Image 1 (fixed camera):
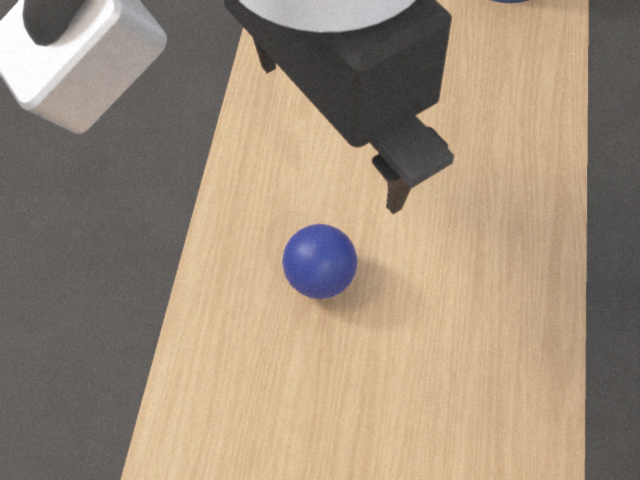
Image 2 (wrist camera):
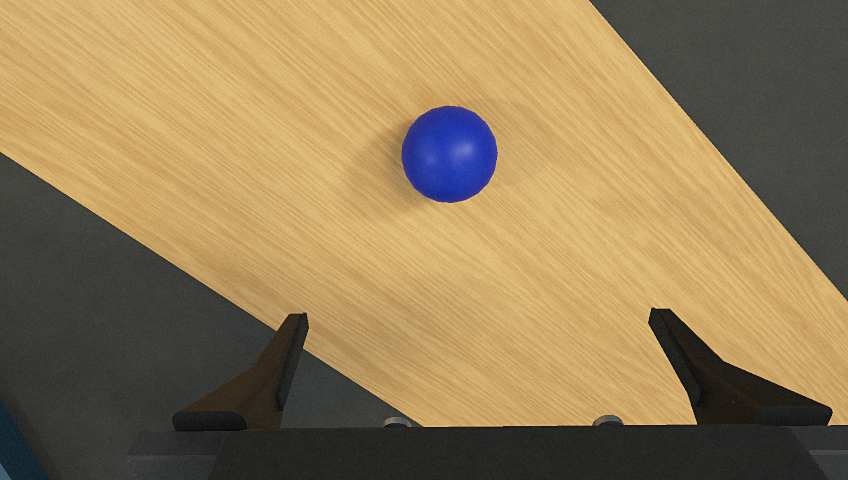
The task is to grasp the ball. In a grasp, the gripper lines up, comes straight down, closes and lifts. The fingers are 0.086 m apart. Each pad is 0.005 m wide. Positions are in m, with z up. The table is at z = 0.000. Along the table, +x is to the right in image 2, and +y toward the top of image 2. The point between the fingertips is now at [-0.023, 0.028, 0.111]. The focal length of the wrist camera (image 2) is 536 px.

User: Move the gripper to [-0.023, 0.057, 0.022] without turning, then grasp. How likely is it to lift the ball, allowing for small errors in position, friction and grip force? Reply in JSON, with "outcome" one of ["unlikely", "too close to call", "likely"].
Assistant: {"outcome": "unlikely"}

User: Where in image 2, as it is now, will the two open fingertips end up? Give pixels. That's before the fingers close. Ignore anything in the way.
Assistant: [347, 108] and [579, 103]

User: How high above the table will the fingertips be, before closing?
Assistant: 0.022 m
